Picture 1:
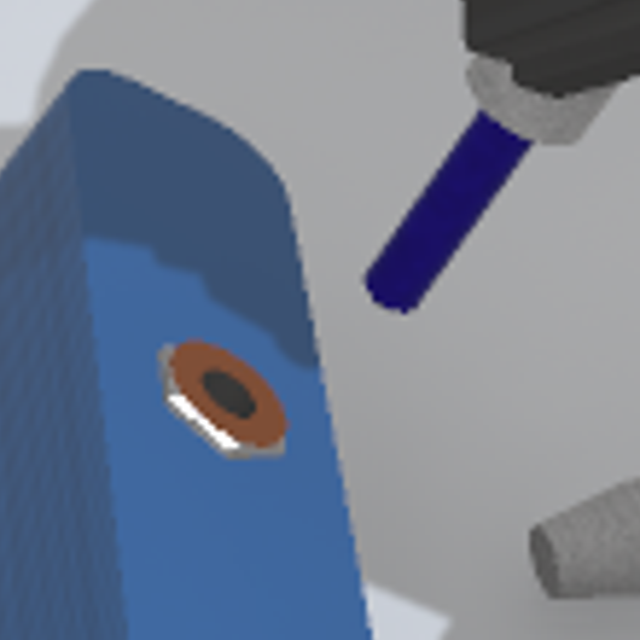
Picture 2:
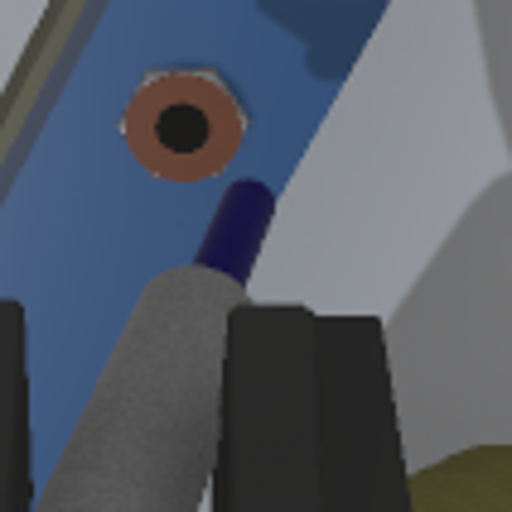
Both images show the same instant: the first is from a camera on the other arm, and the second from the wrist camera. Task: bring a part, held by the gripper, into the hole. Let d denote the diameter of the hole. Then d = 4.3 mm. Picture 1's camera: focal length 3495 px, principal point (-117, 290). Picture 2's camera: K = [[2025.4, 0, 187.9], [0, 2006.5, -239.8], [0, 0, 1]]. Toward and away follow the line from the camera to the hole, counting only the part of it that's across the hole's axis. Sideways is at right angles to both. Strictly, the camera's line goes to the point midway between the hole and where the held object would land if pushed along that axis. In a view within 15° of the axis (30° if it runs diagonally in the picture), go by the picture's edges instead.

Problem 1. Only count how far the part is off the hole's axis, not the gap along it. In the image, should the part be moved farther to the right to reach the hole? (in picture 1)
No
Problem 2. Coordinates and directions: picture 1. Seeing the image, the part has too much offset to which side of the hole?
The right
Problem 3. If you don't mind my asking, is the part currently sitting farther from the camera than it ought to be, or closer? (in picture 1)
farther
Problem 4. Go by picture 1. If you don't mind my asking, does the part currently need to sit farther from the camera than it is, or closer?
closer
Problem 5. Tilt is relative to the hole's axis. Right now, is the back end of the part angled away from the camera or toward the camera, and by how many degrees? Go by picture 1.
Toward the camera, 7 degrees
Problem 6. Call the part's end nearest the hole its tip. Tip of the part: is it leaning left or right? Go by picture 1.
Right.
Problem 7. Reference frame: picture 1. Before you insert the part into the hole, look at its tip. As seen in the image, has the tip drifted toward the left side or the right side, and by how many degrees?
The right side, 5 degrees
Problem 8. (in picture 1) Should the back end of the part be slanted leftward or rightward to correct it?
It should be slanted rightward.
